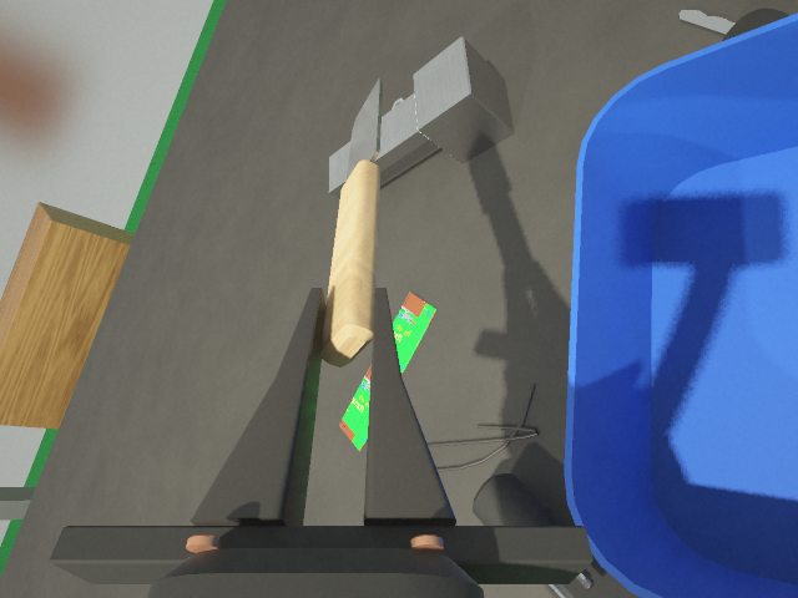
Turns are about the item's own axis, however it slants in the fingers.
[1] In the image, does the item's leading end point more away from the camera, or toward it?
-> away
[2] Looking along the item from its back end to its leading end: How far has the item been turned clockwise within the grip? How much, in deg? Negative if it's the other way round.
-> 31
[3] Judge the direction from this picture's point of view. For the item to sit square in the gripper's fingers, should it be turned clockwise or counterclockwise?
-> counterclockwise
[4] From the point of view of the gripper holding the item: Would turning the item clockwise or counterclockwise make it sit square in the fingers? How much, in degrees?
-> counterclockwise, 31°
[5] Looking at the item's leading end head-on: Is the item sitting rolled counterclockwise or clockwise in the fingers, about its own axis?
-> counterclockwise
